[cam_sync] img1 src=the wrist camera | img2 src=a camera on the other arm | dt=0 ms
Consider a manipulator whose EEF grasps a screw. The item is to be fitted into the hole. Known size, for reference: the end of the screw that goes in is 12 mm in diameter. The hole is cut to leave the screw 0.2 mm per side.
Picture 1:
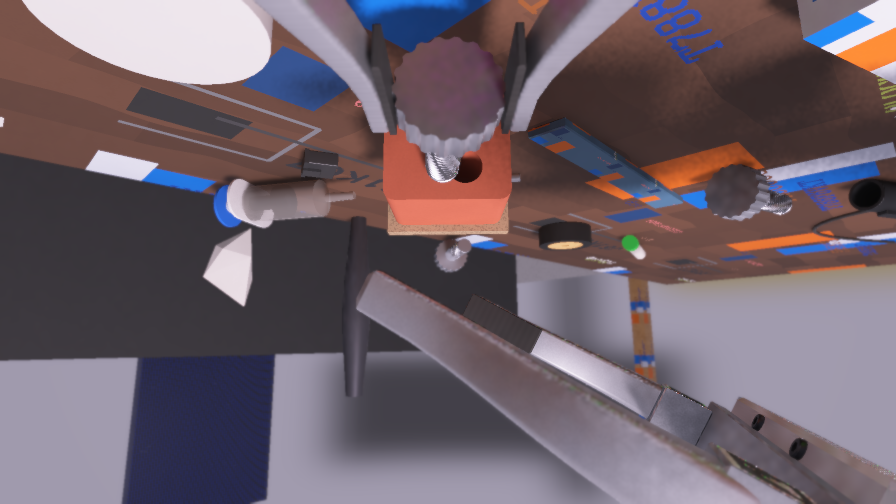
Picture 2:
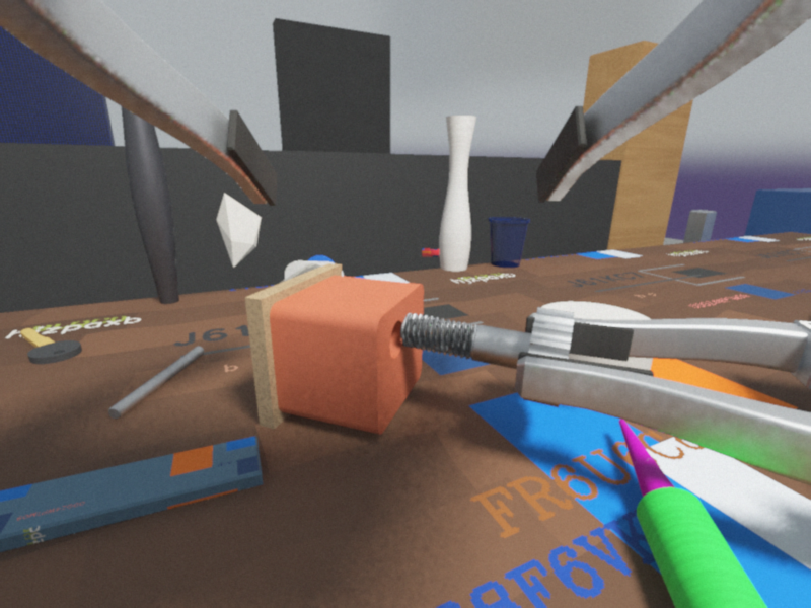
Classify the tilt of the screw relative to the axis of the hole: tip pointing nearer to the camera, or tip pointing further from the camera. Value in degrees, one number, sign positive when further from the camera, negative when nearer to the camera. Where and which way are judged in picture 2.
2
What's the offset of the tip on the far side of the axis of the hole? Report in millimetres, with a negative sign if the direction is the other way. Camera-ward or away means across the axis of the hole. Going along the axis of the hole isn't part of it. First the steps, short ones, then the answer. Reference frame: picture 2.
Picture 2: tip at [406, 329], hole at [396, 339]
Picture 1: tip at [442, 167], hole at [465, 166]
Let g be the gap along the axis, d the offset away from picture 2's camera, and s the offset downward in picture 2
s ≈ -3.7 mm
In picture 2 it looks 2.8 mm out along the axis: 0.95 g + 0.32 d = 2.8
In picture 1 it looks -8.0 mm across the axis (right is positive): -0.95 d + 0.31 s = -8.0
Solving: g = 0.5 mm, d = 7.2 mm
=> 7.2
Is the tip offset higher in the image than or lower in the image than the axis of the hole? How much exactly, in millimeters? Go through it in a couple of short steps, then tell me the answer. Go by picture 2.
Tip at [406, 329], hole at [396, 339]
Gap along the axis ≈ 0.5 mm
Pushed straight in, it lands at [405, 329]
Its miss has a component of 11.2 px toward the top of the picture
Scale that way ≈ 3.0 px/mm
Offset = 11.2 / 3.0 = 3.7 mm
=> Higher, 3.7 mm
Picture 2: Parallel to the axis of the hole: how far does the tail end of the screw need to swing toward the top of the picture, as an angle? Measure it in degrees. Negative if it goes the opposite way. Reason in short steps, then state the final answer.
Tip at [406, 329]
30 mm back along its center line: [494, 345]
If it were straight, that would be at [495, 341]
The difference has a component of 4.4 px toward the bottom of the picture
At about 3.15 px/mm, that's 4.4 / 3.15 = 1.4 mm
Its tail end leans asin(1.4 / 30) = 3° that way, so its tip points toward the top of the picture
=> 3
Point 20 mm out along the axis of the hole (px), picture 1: [466, 143]
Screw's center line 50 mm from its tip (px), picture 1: [449, 90]
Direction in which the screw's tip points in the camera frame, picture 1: [-0.05, 0.21, 0.98]
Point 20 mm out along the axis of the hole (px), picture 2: [457, 348]
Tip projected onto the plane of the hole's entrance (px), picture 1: [442, 167]
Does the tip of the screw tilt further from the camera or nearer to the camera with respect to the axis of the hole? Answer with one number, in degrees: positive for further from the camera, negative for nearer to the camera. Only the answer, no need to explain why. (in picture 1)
-2
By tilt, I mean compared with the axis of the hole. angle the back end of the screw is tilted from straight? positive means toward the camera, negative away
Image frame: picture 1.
-2°
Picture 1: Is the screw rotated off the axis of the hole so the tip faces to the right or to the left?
Left
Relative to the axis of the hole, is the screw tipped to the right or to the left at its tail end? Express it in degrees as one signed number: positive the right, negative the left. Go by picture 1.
3
